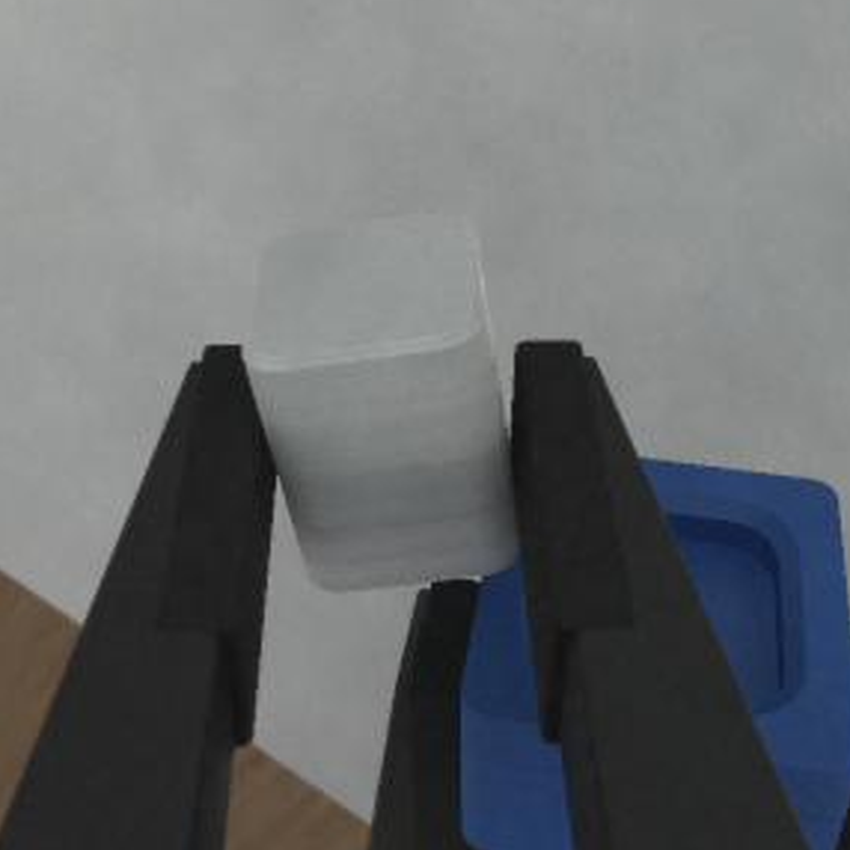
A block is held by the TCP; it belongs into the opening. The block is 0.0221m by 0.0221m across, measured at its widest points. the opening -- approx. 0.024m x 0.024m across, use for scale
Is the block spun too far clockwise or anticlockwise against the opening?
anticlockwise
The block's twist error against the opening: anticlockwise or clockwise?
The twist error is anticlockwise.
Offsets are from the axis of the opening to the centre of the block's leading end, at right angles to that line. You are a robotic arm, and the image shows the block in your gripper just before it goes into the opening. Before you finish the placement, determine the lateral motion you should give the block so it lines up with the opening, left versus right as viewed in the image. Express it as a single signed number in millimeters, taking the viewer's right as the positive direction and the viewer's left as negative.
+26.0 mm
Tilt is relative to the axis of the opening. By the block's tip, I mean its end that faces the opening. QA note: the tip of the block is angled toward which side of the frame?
Right
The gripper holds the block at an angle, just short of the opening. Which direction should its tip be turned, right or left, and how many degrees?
Left, 8 degrees
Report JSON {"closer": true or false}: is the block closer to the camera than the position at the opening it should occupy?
{"closer": false}
